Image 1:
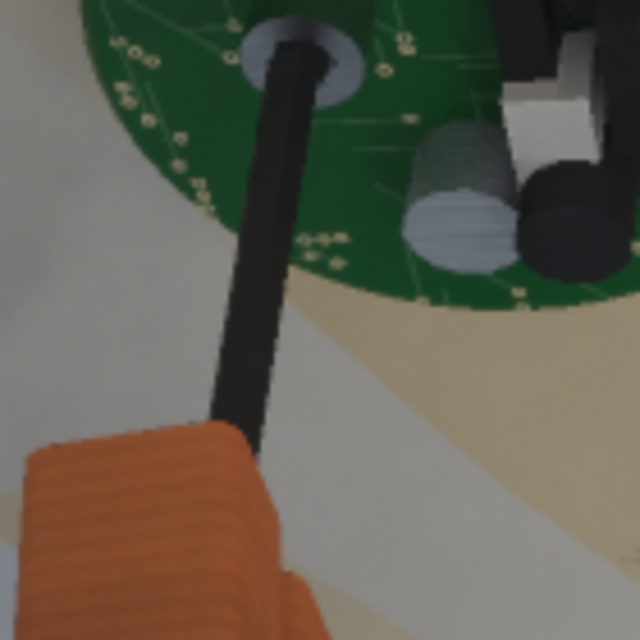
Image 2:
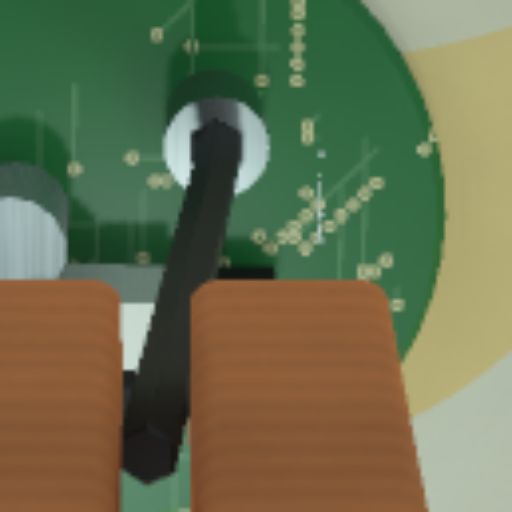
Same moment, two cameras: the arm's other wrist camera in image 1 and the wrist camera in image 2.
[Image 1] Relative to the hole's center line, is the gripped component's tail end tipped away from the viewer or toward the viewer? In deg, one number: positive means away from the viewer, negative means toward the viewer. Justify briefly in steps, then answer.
If it were straight, the gripped component would be seen about 47° from end-on
It's seen about 55° from end-on
Its tail end leans 55 - 47 = 8° away from the viewer, so its tip points toward the viewer
Answer: 8
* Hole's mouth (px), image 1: (302, 63)
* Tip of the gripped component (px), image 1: (294, 63)
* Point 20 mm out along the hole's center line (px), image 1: (244, 339)
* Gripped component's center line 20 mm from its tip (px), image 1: (244, 368)
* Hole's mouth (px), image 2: (216, 147)
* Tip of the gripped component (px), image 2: (221, 144)
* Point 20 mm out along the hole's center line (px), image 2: (228, 295)
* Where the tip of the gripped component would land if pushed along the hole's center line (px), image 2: (221, 142)
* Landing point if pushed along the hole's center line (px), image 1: (295, 59)
